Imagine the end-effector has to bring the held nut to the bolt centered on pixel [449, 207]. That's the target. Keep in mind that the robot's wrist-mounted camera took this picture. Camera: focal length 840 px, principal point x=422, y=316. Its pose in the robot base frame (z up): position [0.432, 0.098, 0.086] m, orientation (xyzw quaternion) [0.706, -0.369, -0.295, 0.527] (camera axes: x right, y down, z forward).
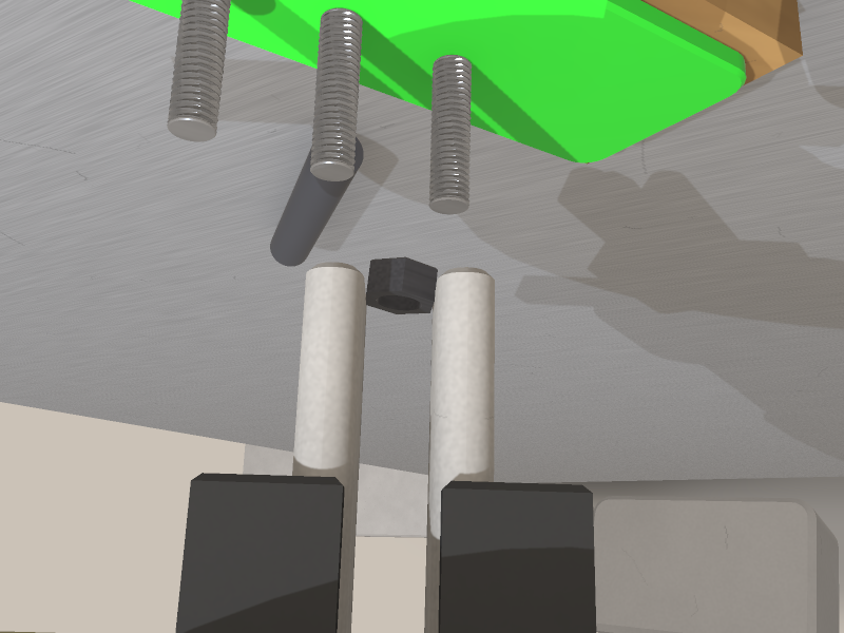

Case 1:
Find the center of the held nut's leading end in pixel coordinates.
x=402, y=269
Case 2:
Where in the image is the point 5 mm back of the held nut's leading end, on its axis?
x=399, y=302
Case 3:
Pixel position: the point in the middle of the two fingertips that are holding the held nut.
x=400, y=285
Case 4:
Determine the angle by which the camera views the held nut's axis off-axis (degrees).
69.6
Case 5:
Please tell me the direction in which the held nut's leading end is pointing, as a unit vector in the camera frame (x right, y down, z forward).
[0.10, -0.95, 0.30]
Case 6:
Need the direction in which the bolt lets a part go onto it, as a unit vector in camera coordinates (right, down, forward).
[0.03, -0.96, 0.27]
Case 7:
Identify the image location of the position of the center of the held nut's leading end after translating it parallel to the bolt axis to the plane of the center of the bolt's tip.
x=404, y=214
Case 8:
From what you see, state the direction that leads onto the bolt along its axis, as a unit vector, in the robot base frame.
[0.00, 0.00, -1.00]
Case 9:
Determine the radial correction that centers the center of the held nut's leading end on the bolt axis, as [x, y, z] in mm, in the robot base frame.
[6.1, -3.6, 0.0]
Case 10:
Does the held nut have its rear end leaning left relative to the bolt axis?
Yes
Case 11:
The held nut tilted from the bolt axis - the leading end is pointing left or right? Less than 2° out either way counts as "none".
Right
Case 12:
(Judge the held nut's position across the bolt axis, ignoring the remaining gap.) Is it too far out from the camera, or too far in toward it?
Too far out from the camera, 3.1 mm.
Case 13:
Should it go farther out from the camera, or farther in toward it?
Farther in toward the camera, 3.1 mm.
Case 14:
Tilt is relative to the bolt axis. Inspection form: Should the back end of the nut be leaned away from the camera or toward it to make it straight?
The back end should be leaned 1.8° away from the camera.
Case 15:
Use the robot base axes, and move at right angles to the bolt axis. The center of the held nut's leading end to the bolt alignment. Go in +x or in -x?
+x
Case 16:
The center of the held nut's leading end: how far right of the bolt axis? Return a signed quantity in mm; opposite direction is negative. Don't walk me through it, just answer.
-6.4
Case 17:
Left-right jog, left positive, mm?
-6.4 mm
